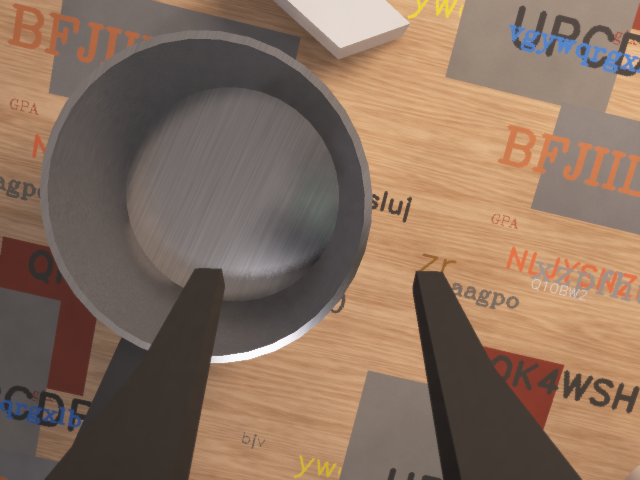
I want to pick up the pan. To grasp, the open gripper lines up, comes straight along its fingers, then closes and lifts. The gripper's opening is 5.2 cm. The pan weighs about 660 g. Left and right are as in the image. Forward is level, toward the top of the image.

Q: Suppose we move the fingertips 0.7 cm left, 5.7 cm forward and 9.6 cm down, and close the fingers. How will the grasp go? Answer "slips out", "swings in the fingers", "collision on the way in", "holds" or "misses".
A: swings in the fingers

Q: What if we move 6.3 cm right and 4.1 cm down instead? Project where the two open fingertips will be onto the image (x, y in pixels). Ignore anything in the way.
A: [422, 251] and [567, 253]

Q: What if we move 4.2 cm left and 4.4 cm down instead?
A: [131, 250] and [273, 252]

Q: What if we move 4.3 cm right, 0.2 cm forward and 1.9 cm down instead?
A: [374, 256] and [541, 258]

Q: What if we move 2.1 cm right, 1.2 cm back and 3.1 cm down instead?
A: [303, 291] and [455, 293]

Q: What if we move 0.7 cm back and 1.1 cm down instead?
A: [231, 292] and [405, 294]

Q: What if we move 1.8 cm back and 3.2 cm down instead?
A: [243, 306] and [394, 308]

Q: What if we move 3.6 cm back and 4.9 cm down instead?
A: [251, 339] and [386, 341]

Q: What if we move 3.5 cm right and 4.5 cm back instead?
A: [350, 429] and [532, 432]
